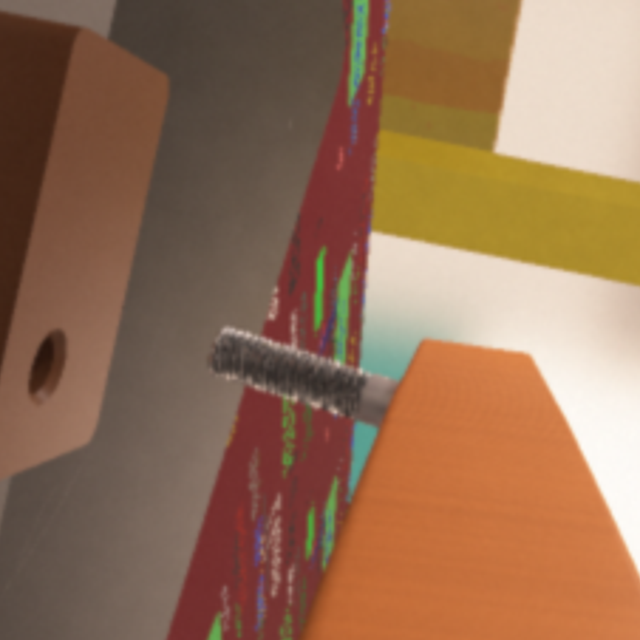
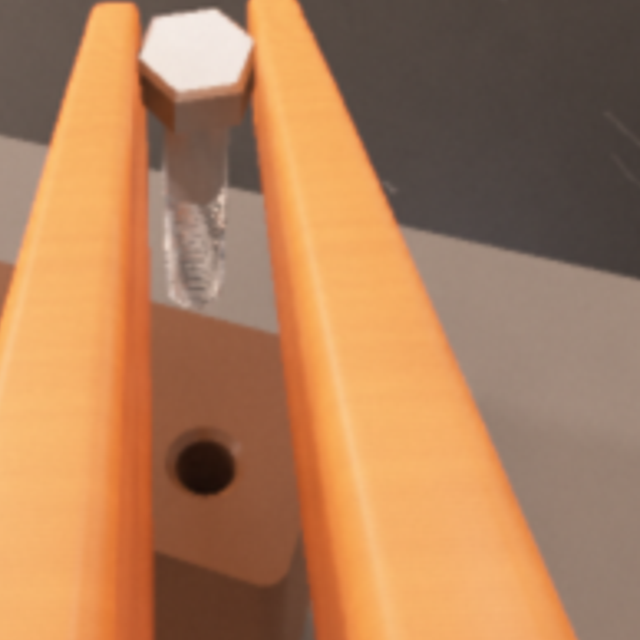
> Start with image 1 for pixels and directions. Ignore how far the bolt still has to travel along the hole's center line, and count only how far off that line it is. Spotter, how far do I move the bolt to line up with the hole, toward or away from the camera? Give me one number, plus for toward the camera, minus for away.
+10 mm
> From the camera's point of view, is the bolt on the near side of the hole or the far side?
The far side.
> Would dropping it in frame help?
Yes
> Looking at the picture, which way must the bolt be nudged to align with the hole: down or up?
Down
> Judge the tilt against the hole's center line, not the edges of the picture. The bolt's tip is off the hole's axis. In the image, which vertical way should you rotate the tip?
Down
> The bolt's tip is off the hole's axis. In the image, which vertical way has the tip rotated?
Up
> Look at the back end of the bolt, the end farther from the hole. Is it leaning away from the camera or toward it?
Toward it
